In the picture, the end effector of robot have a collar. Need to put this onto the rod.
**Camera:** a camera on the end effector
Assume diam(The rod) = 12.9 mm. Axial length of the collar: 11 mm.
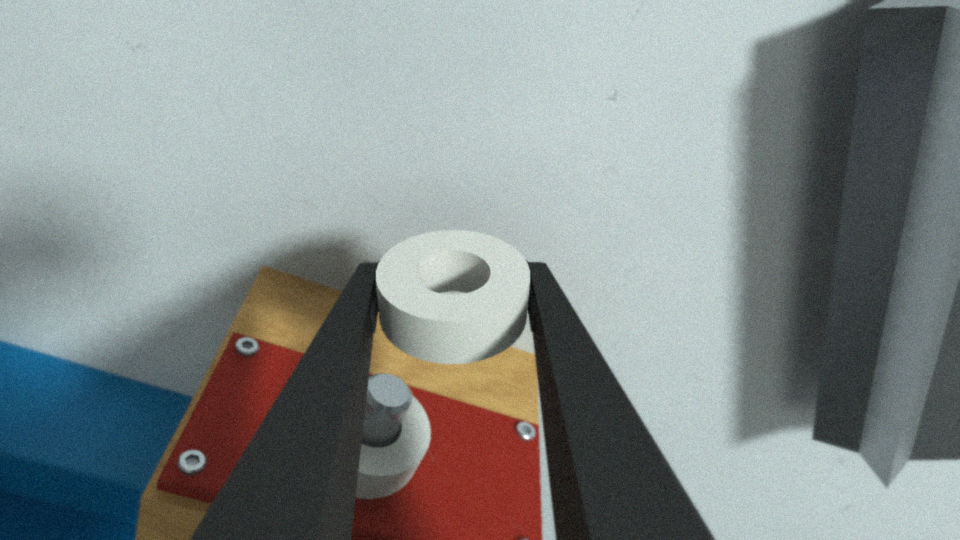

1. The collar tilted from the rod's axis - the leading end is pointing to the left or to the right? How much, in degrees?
Right, 20°
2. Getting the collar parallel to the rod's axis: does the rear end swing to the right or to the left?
Right
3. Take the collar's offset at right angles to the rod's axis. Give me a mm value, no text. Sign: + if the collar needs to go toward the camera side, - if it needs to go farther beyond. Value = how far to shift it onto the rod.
-4.8
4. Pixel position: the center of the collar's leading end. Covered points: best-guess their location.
[453, 313]
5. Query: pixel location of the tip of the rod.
[389, 389]
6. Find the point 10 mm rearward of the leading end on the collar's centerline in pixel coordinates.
[453, 275]
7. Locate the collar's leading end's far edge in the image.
[471, 271]
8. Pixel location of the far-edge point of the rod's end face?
[396, 376]
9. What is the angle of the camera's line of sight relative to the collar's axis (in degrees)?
50°
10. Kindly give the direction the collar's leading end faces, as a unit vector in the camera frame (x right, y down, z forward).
[-0.02, 0.81, 0.59]
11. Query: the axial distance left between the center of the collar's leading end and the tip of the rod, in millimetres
35.4 mm
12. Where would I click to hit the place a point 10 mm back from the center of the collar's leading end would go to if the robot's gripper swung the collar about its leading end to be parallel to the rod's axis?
[470, 279]
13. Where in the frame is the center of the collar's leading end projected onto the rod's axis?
[436, 289]
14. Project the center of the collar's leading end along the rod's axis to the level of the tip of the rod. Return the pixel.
[403, 412]
